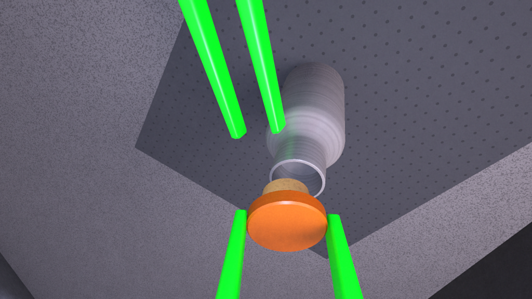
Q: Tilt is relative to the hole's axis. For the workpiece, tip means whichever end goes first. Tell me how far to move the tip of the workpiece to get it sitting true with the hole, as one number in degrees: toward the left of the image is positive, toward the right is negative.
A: -10°

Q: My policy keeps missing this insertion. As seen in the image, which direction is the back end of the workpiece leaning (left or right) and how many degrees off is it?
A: Right, 10 degrees

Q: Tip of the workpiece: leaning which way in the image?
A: Left

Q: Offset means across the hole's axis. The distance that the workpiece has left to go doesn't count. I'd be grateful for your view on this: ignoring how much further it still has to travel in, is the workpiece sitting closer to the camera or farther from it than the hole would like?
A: farther

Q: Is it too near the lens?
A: No

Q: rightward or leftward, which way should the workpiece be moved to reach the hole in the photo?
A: rightward

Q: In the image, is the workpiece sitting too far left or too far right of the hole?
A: Left

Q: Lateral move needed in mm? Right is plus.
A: 4.6 mm
